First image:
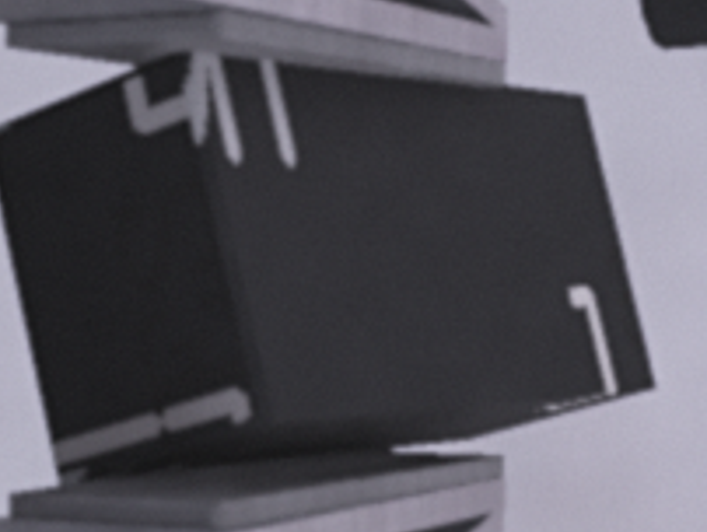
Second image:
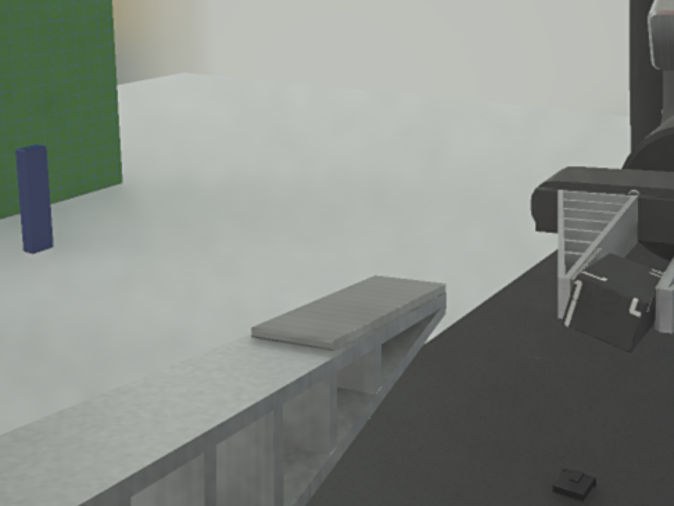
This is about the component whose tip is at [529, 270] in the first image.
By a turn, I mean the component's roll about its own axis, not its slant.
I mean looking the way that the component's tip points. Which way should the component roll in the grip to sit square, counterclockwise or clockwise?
clockwise
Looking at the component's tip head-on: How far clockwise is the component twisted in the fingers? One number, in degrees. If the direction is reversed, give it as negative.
15.5
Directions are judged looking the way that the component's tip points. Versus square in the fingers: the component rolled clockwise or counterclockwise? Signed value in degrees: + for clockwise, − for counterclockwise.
-15.5
